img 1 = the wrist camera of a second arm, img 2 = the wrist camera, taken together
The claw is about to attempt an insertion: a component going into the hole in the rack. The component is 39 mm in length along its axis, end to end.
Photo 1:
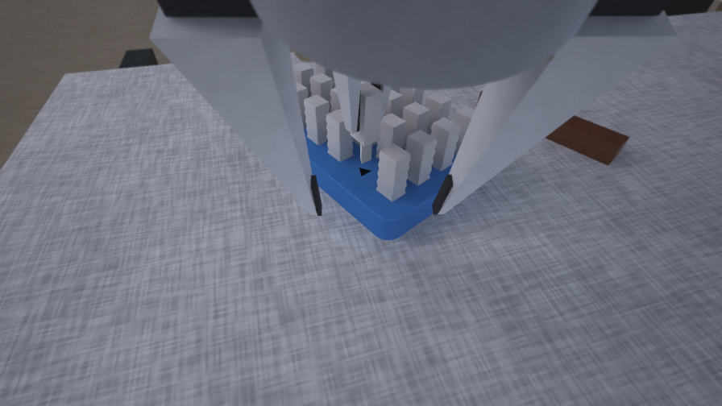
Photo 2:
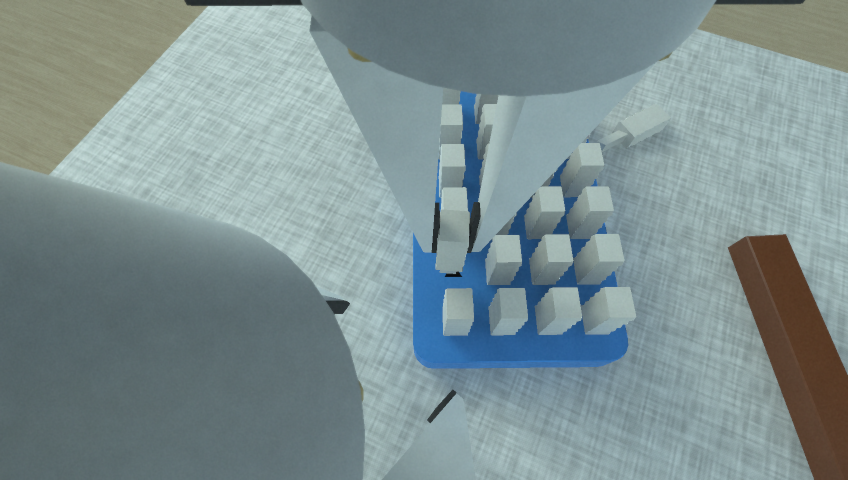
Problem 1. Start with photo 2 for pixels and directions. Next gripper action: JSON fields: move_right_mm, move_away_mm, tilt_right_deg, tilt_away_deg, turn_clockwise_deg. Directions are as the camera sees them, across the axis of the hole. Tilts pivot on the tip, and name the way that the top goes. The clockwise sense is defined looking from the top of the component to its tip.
{"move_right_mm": 2.3, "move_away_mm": 3.3, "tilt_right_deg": 0, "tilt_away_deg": 0, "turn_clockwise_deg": -5}
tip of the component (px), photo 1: (364, 160)
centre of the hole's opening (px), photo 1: (364, 171)
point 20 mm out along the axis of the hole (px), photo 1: (365, 141)
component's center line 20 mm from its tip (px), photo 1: (365, 126)
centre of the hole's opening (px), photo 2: (453, 271)
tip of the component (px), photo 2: (447, 269)
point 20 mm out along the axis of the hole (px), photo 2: (456, 253)
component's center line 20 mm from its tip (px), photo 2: (450, 249)
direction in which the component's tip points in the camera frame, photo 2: [-0.01, 0.41, 0.91]
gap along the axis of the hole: 1.1 cm
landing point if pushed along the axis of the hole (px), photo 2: (446, 278)
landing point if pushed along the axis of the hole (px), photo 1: (363, 176)
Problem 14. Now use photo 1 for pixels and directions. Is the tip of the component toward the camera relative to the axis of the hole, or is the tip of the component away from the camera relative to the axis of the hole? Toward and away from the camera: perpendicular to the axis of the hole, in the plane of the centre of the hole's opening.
toward
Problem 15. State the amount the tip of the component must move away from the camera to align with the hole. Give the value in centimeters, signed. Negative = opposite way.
+0.4
